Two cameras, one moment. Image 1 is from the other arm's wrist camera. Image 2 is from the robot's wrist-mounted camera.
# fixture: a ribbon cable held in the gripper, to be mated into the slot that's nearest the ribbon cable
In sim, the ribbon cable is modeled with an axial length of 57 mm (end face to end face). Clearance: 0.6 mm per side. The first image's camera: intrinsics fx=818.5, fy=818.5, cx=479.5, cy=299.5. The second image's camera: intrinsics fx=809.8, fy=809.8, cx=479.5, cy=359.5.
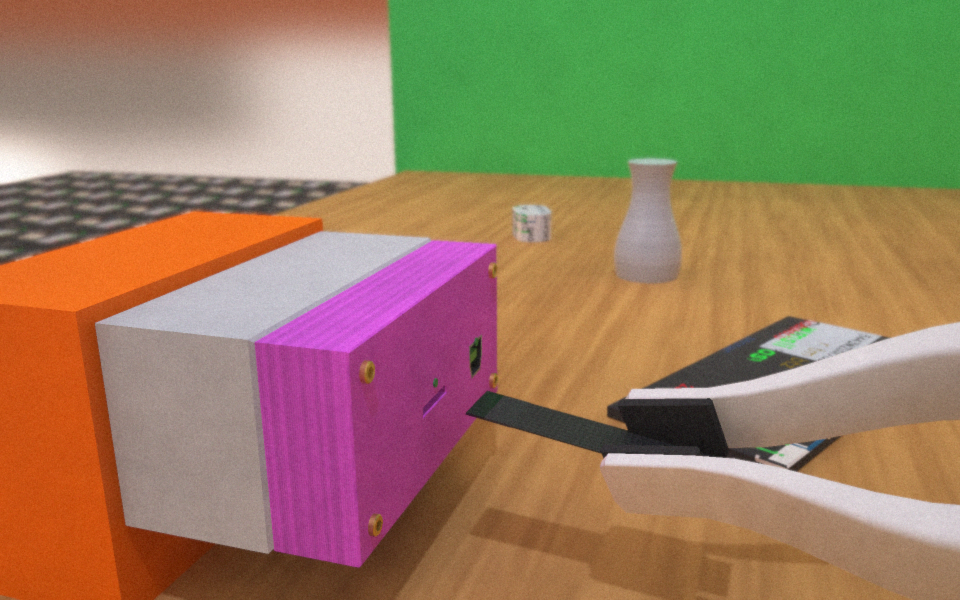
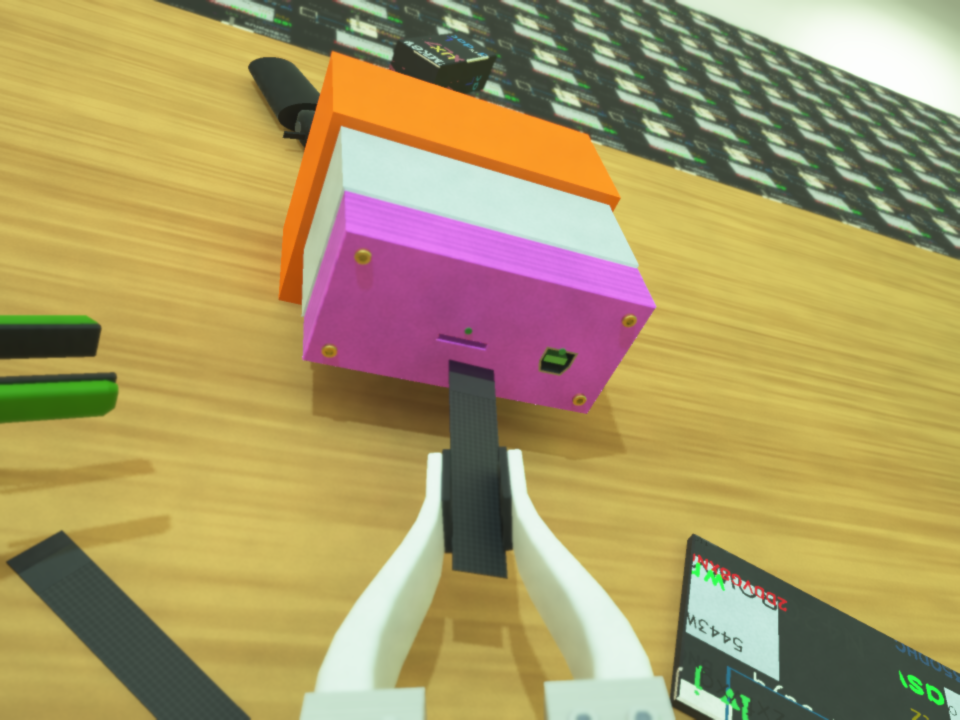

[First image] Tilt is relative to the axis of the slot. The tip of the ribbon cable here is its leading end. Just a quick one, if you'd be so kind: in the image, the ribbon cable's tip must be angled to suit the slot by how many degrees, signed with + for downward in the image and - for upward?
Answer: +8.4°
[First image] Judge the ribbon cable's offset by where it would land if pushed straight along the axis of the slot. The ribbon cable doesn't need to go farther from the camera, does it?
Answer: No, it doesn't.
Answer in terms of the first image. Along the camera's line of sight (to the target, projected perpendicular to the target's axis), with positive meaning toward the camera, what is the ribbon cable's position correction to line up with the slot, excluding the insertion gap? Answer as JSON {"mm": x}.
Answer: {"mm": 0.8}
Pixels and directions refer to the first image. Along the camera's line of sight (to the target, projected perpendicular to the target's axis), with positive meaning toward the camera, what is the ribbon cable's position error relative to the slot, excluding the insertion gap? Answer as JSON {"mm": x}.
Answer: {"mm": -0.8}
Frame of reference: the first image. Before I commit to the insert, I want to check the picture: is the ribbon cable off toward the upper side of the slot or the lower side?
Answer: It's off toward the upper side in the picture.
